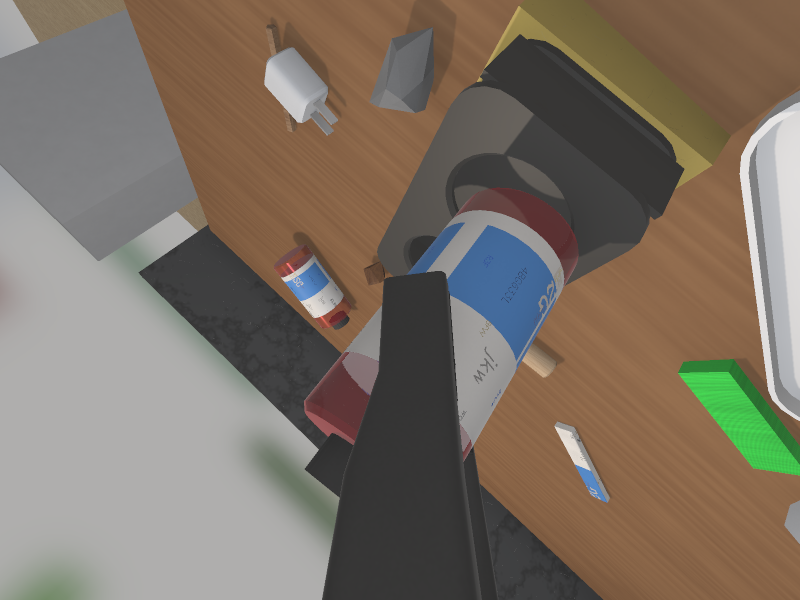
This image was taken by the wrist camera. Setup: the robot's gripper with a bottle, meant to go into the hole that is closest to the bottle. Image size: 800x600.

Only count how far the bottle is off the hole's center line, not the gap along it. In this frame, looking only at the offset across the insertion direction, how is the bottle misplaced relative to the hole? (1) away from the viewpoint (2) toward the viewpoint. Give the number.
2
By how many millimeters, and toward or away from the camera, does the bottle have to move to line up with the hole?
4.2 mm away from the camera.
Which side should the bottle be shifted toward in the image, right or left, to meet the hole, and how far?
Left, 9.3 mm
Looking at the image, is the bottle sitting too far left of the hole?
No
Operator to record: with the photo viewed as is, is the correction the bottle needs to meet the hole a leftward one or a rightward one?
Leftward
